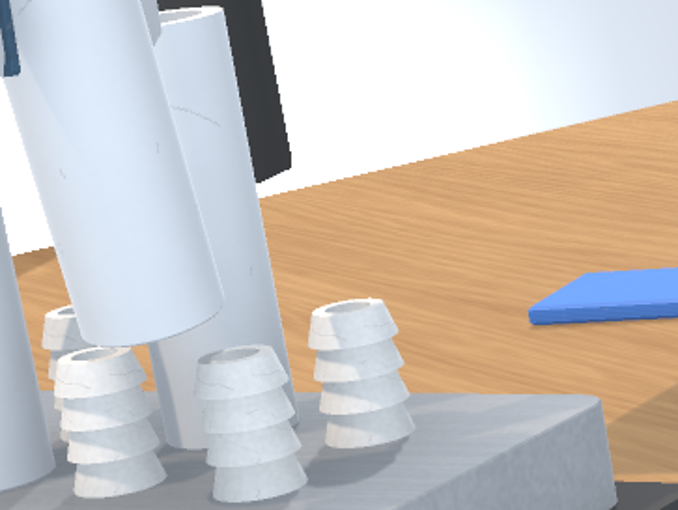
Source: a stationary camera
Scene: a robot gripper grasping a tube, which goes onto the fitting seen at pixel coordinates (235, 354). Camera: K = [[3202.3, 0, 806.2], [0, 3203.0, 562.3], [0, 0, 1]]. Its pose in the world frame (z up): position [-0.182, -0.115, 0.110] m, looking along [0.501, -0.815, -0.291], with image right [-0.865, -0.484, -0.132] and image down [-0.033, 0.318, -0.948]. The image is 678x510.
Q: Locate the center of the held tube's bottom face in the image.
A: (154, 319)
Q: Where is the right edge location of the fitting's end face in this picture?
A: (272, 348)
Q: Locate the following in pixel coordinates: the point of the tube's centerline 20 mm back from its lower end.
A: (99, 133)
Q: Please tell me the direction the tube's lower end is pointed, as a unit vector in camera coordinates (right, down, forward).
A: [0.19, 0.89, 0.42]
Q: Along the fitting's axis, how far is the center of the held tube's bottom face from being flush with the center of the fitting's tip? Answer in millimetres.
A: 5.3 mm
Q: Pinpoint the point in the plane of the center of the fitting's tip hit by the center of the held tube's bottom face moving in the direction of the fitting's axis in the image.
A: (164, 370)
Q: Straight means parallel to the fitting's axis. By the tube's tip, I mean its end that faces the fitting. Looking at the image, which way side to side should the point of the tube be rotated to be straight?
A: Left
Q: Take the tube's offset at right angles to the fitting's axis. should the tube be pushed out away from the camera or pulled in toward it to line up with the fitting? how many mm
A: pushed out away from the camera, 1.4 mm
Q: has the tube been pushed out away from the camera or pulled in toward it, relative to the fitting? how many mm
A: pulled in toward the camera, 1.4 mm
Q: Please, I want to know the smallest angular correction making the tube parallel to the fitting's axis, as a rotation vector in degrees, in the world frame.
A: [9, 1, 0]
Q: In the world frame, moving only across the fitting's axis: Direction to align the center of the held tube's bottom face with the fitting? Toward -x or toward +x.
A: -x
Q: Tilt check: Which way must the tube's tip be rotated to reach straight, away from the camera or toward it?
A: The tip must be rotated 7° toward the camera.
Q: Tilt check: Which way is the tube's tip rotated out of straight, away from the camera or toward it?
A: The tip is rotated 7° away from the camera.
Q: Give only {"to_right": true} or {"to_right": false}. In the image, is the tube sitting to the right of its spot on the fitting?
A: {"to_right": false}
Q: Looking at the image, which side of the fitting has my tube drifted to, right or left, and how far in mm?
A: Left, 7.3 mm
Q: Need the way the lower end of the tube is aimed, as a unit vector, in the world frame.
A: [0.02, -0.15, -0.99]
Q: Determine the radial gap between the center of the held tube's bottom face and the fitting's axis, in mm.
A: 7.4
